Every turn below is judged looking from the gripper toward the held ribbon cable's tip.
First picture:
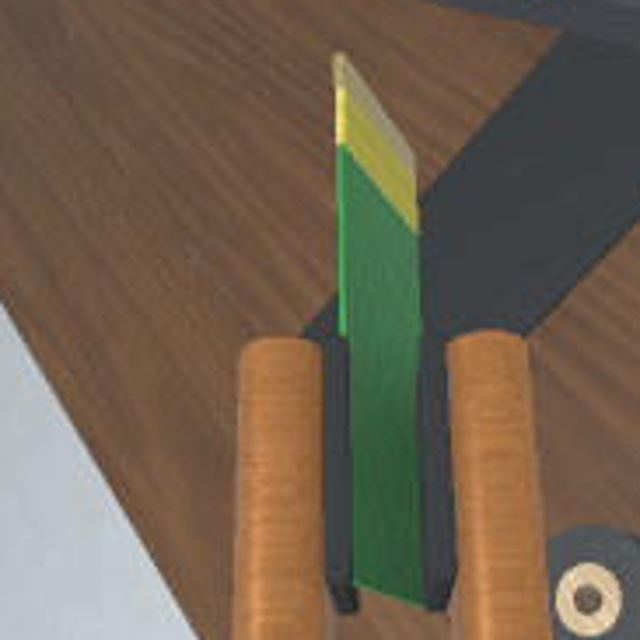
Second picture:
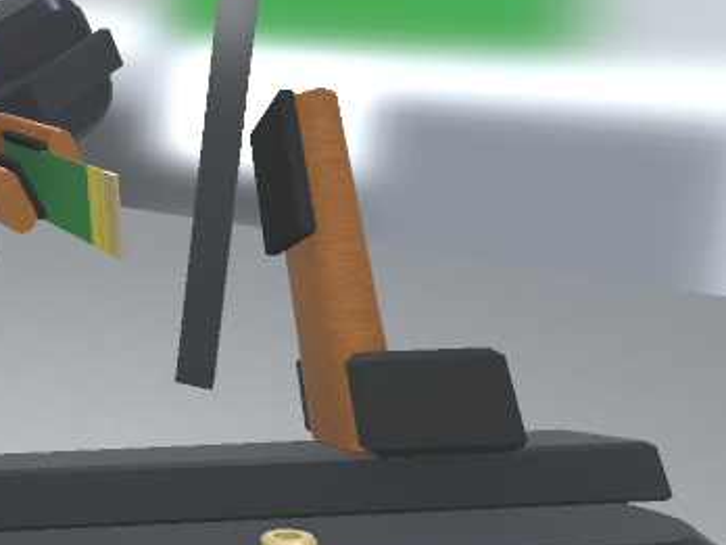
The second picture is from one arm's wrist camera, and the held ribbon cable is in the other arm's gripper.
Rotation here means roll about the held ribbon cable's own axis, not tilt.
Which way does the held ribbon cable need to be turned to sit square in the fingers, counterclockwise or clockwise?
clockwise
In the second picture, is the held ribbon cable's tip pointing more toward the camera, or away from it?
toward
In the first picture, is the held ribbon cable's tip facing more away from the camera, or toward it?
away
